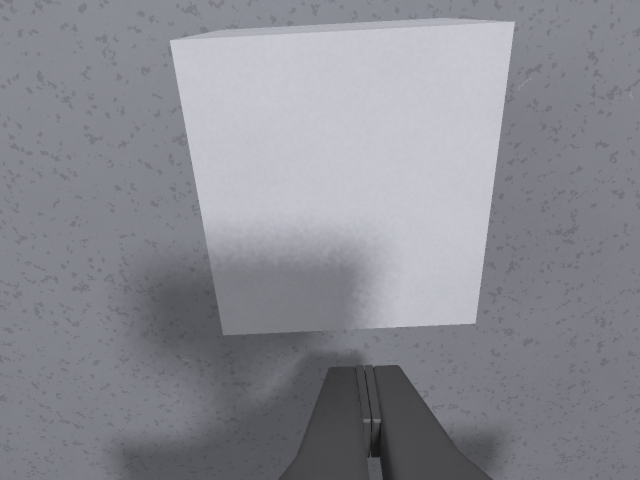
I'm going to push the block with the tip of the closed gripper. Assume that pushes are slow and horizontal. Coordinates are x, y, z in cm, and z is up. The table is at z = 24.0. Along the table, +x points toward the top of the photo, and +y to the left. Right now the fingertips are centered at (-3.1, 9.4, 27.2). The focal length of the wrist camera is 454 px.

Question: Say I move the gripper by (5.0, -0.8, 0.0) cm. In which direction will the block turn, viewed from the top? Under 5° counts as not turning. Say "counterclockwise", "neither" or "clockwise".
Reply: counterclockwise

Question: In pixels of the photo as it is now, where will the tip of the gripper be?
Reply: (411, 201)

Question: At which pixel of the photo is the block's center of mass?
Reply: (339, 167)
